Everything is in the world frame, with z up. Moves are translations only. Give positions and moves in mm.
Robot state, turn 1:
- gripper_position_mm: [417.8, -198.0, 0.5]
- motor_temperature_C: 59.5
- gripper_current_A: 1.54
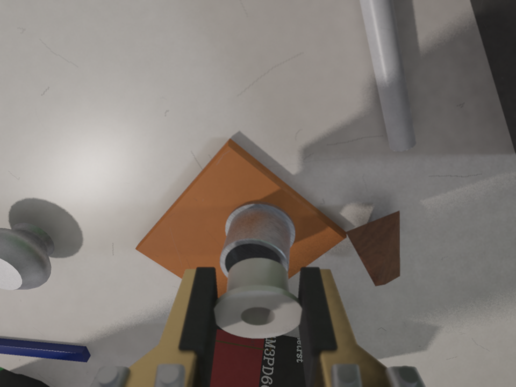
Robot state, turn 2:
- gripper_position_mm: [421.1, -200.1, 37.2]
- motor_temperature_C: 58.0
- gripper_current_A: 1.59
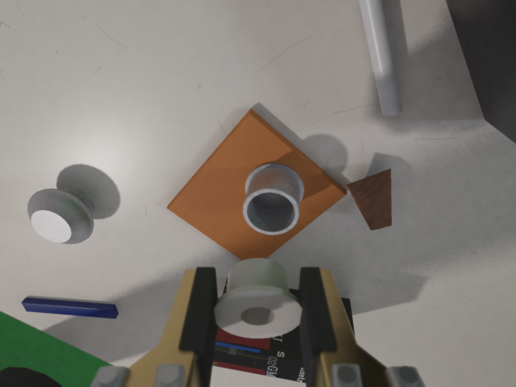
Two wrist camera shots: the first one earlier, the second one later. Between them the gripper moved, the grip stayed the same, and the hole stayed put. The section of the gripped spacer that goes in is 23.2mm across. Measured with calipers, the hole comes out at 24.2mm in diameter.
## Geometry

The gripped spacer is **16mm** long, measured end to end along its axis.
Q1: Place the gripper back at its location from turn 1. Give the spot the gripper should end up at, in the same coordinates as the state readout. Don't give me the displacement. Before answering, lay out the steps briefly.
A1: Now at [421.1, -200.1, 37.2]
Move by [-3.3, 2.1, -36.7]
x: 421.1 - 3.3 = 417.8
y: -200.1 + 2.1 = -198.0
z: 37.2 - 36.7 = 0.5
Answer: [417.8, -198.0, 0.5]
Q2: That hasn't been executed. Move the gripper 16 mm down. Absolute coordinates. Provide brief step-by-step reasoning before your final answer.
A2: Now at [421.1, -200.1, 37.2]
Move by [0.0, 0.0, -16.0]
x: 421.1 + 0.0 = 421.1
y: -200.1 + 0.0 = -200.1
z: 37.2 - 16.0 = 21.2
Answer: [421.1, -200.1, 21.2]
